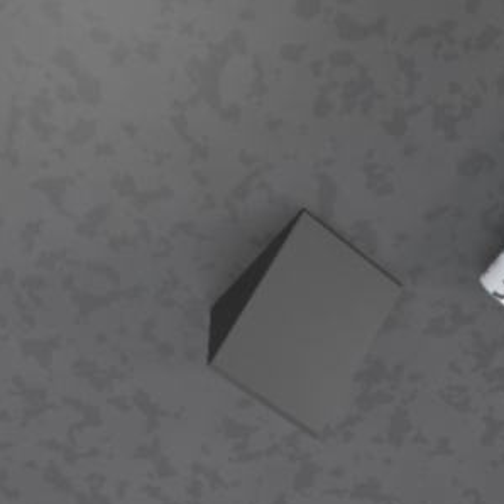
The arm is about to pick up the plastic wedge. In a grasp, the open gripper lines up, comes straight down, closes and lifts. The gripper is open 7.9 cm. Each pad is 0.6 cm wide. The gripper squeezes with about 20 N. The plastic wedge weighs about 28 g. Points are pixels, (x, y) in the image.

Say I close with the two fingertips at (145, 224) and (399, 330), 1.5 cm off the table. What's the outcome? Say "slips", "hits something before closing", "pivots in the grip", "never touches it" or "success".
slips
